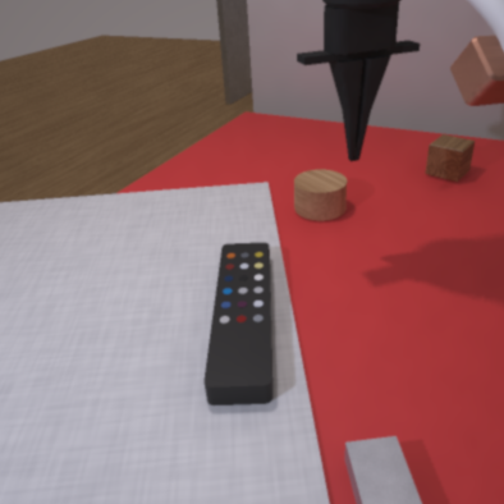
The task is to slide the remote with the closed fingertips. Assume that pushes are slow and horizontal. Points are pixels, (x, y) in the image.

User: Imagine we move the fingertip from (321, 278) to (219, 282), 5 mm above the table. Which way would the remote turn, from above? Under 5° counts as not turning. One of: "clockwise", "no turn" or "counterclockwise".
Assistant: counterclockwise
